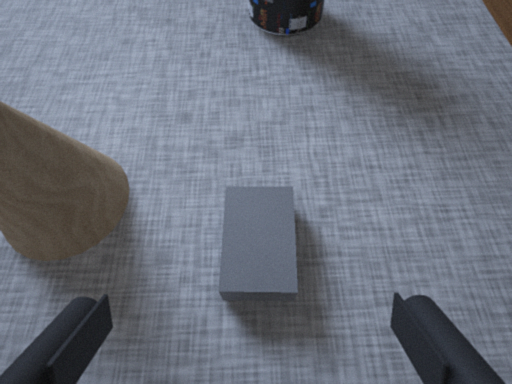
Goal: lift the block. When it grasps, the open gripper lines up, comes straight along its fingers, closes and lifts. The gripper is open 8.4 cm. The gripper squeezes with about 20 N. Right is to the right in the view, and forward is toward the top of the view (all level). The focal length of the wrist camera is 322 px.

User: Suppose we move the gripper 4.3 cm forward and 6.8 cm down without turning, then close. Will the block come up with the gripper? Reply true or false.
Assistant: true

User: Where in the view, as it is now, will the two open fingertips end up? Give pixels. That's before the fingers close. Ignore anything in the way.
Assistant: (178, 249) and (332, 247)
